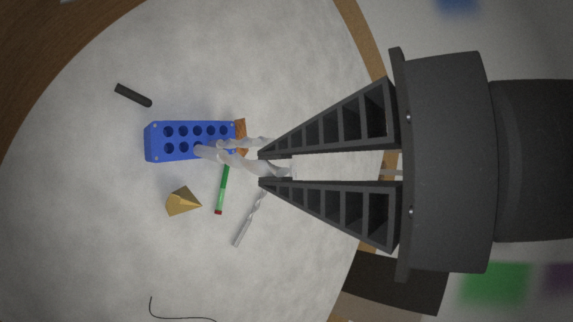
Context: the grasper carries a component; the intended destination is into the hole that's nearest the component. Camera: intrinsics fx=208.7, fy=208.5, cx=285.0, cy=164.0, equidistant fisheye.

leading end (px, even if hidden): [198, 150]
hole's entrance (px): [183, 147]
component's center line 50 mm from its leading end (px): [220, 156]
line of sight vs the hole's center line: 19.6°
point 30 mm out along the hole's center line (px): [192, 145]
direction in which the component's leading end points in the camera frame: [-0.72, -0.16, 0.67]
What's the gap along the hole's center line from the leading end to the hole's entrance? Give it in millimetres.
Unclear at this size: about 17 to 44 mm. A closer look would help.
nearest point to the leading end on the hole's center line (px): [196, 145]
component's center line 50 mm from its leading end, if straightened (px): [220, 148]
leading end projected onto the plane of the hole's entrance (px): [185, 150]
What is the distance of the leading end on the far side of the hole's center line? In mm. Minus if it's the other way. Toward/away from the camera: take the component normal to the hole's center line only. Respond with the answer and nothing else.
1.6
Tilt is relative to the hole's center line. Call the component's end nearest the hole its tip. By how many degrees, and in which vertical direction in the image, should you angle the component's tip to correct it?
7.1° down
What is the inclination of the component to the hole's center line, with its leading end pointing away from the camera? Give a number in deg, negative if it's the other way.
1.1
